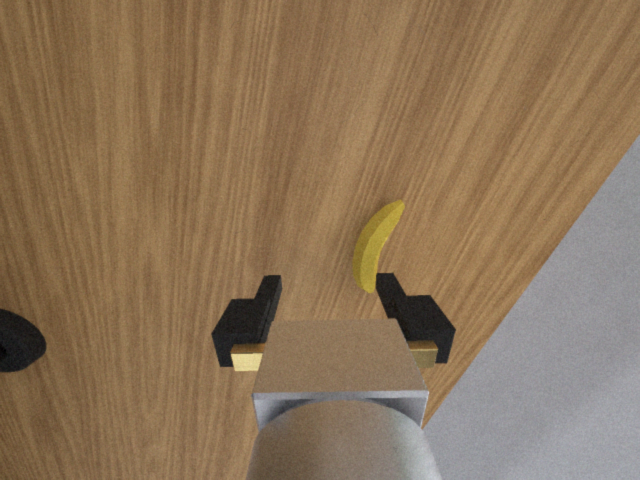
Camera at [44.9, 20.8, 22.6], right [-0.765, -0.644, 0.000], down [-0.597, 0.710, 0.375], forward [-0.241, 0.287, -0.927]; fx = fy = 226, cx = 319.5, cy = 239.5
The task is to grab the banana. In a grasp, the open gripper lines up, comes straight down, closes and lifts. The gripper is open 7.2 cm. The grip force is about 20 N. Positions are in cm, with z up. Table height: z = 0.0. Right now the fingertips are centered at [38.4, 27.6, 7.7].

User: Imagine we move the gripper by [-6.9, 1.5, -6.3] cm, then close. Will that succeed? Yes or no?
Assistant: No

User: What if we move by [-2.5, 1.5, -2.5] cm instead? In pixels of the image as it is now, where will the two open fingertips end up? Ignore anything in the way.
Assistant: [297, 292] and [376, 291]

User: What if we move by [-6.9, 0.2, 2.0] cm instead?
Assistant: [349, 348] and [444, 346]

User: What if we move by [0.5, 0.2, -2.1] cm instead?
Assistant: [279, 266] and [364, 264]

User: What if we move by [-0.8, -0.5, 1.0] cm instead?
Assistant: [292, 290] and [391, 288]
